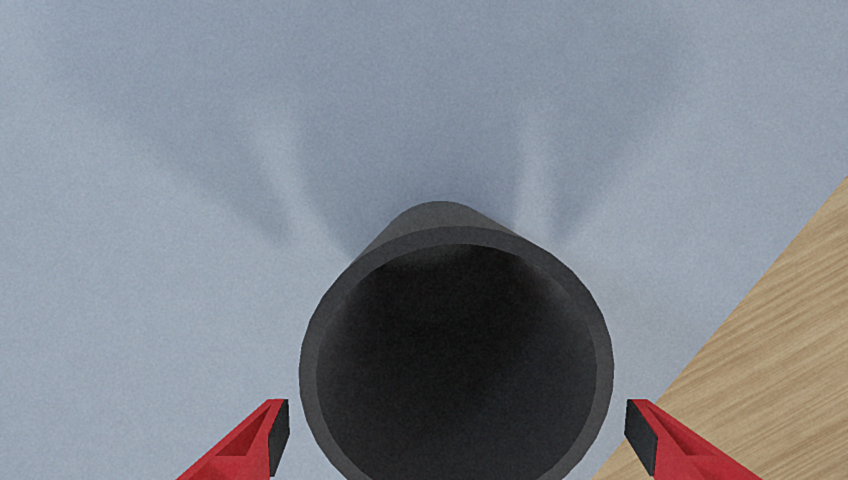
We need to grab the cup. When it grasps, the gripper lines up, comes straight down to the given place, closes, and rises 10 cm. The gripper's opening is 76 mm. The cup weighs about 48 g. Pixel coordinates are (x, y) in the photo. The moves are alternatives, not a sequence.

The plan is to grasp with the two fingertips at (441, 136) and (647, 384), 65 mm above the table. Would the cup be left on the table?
Yes

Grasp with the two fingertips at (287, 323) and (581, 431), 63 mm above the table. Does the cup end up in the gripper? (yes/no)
yes

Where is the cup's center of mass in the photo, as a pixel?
(446, 307)
